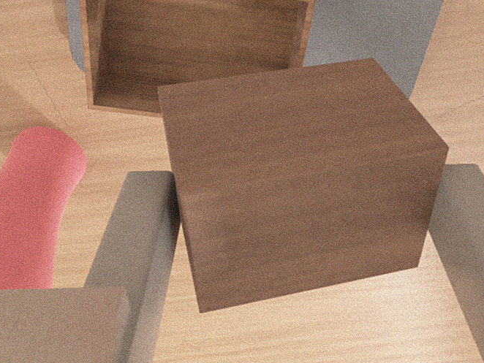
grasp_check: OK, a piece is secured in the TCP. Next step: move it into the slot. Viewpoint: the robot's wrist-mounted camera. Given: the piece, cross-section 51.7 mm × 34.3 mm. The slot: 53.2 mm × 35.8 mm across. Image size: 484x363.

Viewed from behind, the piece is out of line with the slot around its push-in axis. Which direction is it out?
Counterclockwise
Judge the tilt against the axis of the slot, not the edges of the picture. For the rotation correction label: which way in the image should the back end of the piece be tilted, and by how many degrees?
Left, 15°
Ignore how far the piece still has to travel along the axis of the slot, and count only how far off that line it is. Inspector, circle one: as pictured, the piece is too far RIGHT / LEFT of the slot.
Right
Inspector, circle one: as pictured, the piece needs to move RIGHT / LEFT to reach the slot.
Left
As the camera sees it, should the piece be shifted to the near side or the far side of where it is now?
the near side
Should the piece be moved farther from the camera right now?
No
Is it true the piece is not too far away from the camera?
No
